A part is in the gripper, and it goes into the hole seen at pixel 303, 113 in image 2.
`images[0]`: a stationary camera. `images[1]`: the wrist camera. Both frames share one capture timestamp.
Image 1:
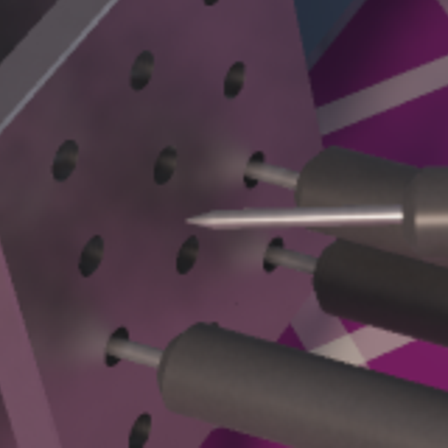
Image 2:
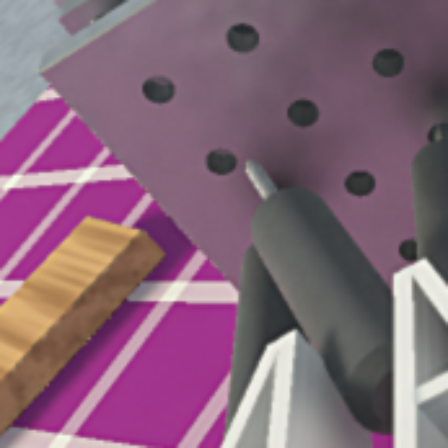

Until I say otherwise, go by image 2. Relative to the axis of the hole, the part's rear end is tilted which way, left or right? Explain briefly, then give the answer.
Tip at (248, 160)
50 mm back along its center line: (337, 295)
If it were straight, that would be at (224, 385)
The difference has a component of 105.6 px right
At about 8.7 px/mm, that's 105.6 / 8.7 = 12.1 mm
Its rear end leans asin(12.1 / 50) = 14° that way, so its tip points left
Final answer: Right
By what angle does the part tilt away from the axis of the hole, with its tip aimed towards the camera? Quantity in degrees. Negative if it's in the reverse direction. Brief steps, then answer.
Tip at (248, 160)
50 mm back along its center line: (337, 295)
If it were straight, that would be at (224, 385)
The difference has a component of 80.4 px closer to the camera
At about 6.78 px/mm, that's 80.4 / 6.78 = 11.9 mm
Its rear end leans asin(11.9 / 50) = 14° that way, so its tip points farther from the camera
Final answer: -14
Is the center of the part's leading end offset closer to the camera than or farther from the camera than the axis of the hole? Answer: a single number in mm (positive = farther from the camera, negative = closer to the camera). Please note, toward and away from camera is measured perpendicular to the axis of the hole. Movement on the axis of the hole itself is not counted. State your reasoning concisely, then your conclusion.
Image 2: tip at (248, 160), hole at (303, 113)
Image 1: tip at (187, 220), hole at (165, 165)
Let g be the gap along the axis, d the offset away from image 2's camera, and s the offset to the right in image 2
s ≈ -7.5 mm
In image 2 it looks 7.3 mm out along the axis: 0.5 g + 0.87 d + 0.03 s = 7.3
In image 1 it looks 4.2 mm out along the axis: 0.88 g + 0.1 d + 0.47 s = 4.2
Solving: g = 8.3 mm, d = 3.9 mm
Final answer: 3.9
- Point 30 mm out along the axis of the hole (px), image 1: (393, 226)
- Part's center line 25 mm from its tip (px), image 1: (406, 214)
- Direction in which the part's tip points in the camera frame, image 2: [-0.32, -0.30, 0.90]
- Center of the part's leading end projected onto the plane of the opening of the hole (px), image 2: (251, 131)
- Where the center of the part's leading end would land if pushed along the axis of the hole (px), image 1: (123, 203)
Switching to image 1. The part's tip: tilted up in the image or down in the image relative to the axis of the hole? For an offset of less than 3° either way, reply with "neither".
Down
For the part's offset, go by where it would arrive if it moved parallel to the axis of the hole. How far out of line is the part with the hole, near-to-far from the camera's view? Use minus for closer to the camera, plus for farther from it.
-6.5 mm
